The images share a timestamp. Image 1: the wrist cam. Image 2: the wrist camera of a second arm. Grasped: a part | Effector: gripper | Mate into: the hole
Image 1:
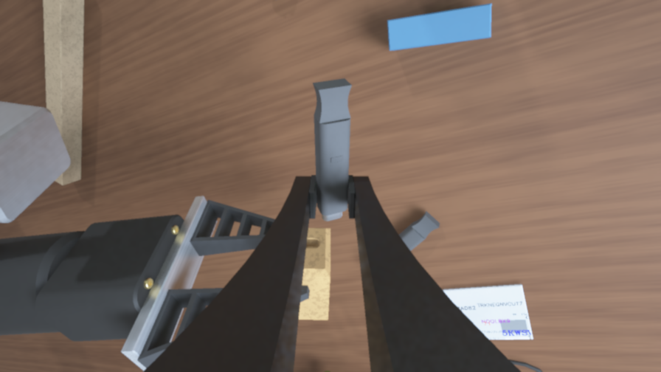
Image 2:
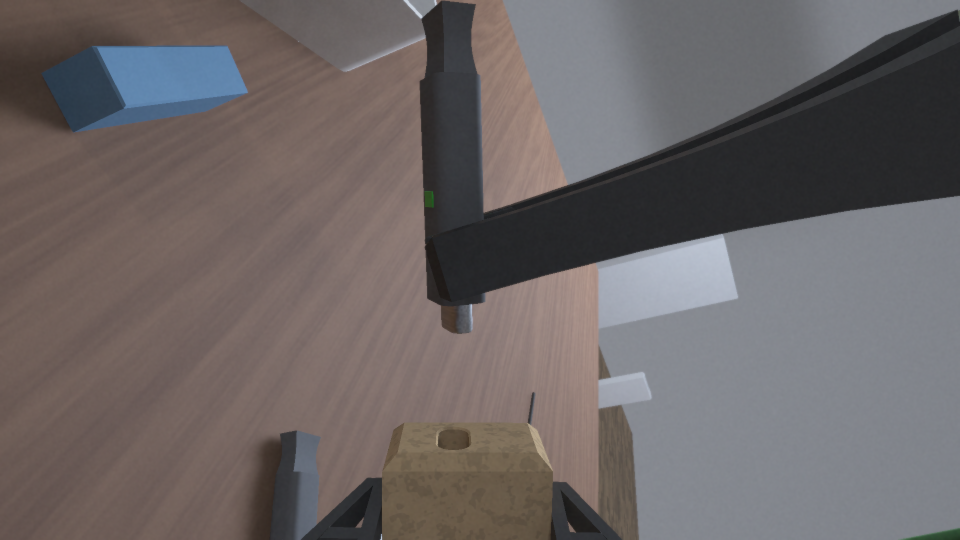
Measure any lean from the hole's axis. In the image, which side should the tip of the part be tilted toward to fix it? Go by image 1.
Left
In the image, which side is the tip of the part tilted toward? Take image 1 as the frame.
Right
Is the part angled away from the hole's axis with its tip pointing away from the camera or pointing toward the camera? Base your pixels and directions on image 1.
toward
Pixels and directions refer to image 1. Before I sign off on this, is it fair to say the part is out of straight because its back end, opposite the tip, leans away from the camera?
Yes
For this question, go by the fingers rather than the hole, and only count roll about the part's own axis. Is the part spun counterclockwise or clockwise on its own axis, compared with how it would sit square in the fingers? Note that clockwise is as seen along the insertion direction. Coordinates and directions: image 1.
counterclockwise
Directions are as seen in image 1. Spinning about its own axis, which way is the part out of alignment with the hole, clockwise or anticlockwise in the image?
It's out anticlockwise.
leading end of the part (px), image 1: (332, 216)
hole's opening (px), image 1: (308, 243)
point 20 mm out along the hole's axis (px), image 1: (308, 214)
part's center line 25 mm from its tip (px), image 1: (332, 171)
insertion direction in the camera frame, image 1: [-0.03, 0.76, 0.65]
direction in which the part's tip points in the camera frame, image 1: [0.00, 0.79, 0.62]
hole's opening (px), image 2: (453, 437)
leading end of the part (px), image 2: (456, 328)
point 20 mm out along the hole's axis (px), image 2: (455, 335)
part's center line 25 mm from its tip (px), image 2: (453, 207)
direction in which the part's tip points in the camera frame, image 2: [0.02, 0.99, 0.14]
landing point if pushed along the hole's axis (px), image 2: (455, 418)
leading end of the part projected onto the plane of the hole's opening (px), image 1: (330, 244)
